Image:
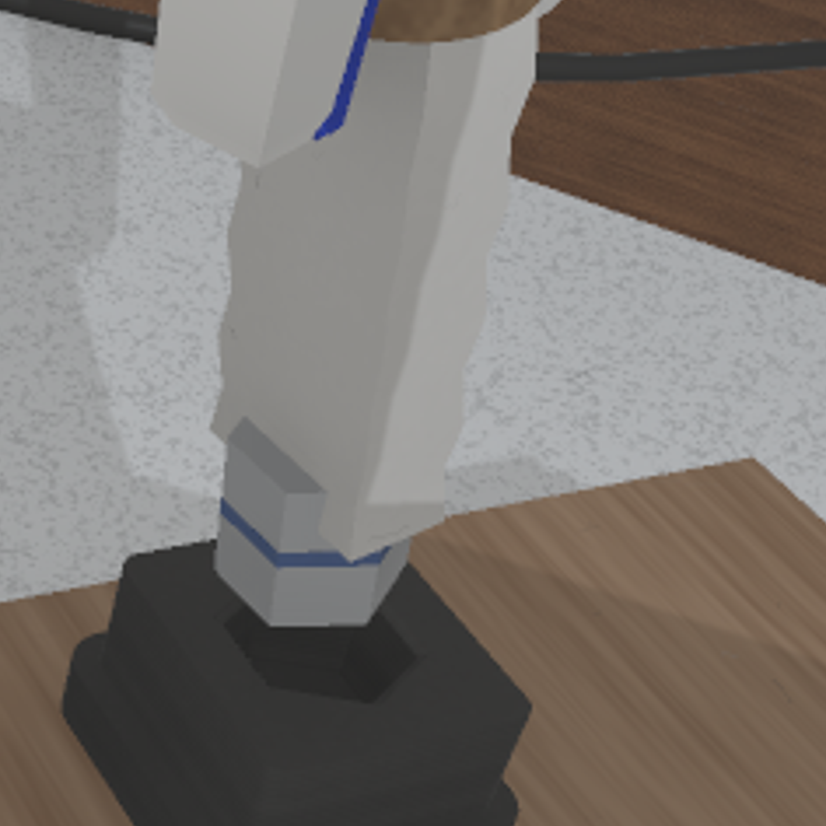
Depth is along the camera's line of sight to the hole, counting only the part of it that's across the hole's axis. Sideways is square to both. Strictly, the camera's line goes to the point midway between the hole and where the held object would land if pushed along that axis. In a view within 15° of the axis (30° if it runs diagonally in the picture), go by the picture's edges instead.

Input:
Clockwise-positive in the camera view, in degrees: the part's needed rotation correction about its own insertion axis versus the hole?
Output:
6°
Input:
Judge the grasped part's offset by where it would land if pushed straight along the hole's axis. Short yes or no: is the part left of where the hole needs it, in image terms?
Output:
Yes
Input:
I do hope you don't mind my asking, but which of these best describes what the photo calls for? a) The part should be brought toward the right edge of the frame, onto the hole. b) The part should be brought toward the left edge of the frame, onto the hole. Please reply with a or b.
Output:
a
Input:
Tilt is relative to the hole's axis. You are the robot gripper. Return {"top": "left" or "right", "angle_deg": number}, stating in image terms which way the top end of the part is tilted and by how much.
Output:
{"top": "left", "angle_deg": 7}
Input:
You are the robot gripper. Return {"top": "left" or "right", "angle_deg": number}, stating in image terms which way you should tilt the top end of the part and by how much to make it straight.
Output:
{"top": "right", "angle_deg": 7}
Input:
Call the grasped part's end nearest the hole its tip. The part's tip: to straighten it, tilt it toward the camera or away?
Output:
Toward, by 6°.
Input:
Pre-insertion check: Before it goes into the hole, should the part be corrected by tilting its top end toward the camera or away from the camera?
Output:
Its top end should be tilted 6° away from the camera.
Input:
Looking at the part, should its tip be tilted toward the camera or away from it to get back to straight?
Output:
toward
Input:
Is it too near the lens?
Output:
Yes
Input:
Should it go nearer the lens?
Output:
No
